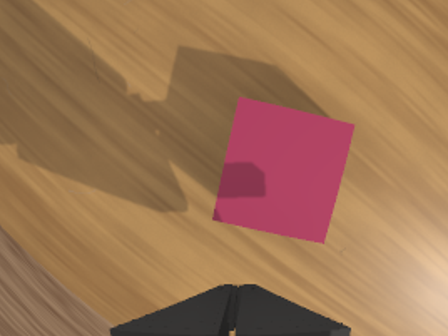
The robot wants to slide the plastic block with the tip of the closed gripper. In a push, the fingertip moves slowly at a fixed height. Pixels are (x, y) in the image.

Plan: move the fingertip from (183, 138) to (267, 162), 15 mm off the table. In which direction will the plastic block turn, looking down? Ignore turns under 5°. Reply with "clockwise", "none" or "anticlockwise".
none

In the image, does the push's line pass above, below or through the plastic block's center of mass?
Through it

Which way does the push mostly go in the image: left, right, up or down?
right
